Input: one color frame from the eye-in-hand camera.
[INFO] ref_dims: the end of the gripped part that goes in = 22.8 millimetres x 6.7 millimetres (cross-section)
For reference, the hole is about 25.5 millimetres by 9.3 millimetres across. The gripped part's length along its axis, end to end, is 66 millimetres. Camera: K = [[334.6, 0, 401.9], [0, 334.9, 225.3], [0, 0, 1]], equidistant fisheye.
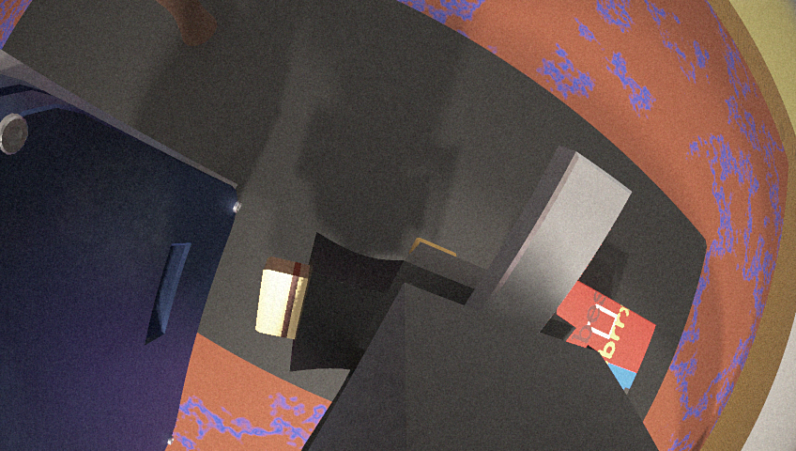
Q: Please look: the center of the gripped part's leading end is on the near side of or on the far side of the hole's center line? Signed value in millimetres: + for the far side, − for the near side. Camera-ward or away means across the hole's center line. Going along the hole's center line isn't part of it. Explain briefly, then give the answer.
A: Tip at [260, 295], hole at [166, 293]
Gap along the axis ≈ 21.3 mm
Pushed straight in, it lands at [197, 264]
Its miss has a component of 16.9 px to the far side
Scale that way ≈ 1.33 px/mm
Offset = 16.9 / 1.33 = 12.7 mm
Final answer: +12.7
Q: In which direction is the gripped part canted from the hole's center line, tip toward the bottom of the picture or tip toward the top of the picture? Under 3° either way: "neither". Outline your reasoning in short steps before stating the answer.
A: Tip at [260, 295]
30 mm back along its center line: [361, 315]
If it were straight, that would be at [358, 334]
The difference has a component of 20.1 px toward the top of the picture
At about 3.37 px/mm, that's 20.1 / 3.37 = 6.0 mm
Its tail end leans asin(6.0 / 30) = 12° that way, so its tip points toward the bottom of the picture
Final answer: down
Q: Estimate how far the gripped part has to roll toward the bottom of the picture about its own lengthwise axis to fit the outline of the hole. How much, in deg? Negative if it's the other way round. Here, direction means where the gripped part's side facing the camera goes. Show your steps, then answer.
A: Across its tip, its midline runs from [257, 322] to [265, 263]
Matched to the hole, that would run from [255, 330] to [268, 257]
So it's rolled about 26° toward the bottom of the picture
Final answer: -26
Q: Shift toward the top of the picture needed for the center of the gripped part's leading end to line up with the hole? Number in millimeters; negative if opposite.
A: -11.2
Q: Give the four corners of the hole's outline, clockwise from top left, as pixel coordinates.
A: [172, 247], [188, 246], [163, 332], [147, 341]
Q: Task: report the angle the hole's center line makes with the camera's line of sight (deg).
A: 66°
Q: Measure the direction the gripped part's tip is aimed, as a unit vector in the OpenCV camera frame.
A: [-0.93, -0.23, -0.29]
